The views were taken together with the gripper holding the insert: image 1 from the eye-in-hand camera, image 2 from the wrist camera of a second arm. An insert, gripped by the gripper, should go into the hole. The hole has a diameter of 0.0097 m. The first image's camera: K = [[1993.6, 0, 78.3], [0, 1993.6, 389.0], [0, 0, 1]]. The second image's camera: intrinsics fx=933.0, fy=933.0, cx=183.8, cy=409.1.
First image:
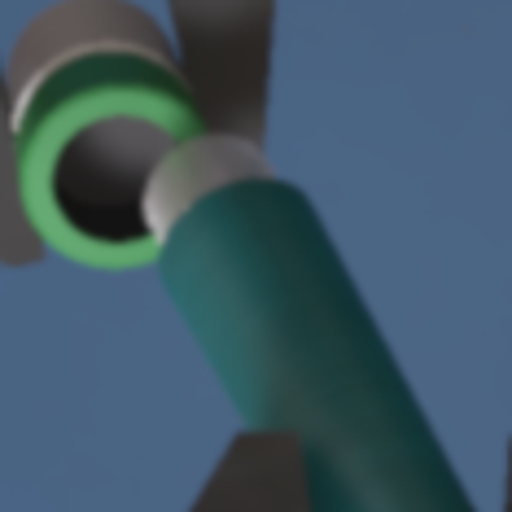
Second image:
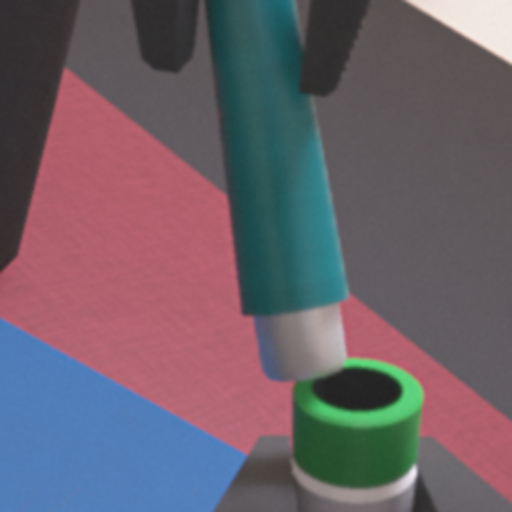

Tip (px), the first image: (202, 181)
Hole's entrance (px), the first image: (119, 180)
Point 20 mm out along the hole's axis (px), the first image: (152, 300)
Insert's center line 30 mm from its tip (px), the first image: (372, 484)
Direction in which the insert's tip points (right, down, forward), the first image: [-0.29, -0.66, 0.69]
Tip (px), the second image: (304, 371)
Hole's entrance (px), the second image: (357, 388)
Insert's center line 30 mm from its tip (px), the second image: (260, 79)
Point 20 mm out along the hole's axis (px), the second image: (367, 206)
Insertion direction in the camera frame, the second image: [0.05, 0.85, 0.53]
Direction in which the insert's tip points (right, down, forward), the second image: [0.17, 0.96, 0.22]
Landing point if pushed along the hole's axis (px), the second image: (304, 384)
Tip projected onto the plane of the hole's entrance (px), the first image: (199, 173)
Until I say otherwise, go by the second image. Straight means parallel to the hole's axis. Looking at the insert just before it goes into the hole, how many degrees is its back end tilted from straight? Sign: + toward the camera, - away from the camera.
-17.7°
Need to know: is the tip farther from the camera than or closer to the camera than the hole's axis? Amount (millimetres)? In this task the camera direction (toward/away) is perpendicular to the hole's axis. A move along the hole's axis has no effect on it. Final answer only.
0 mm
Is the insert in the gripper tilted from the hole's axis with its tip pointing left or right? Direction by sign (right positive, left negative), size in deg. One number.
10.0
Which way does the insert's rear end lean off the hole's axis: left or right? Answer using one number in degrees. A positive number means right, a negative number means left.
-10.0
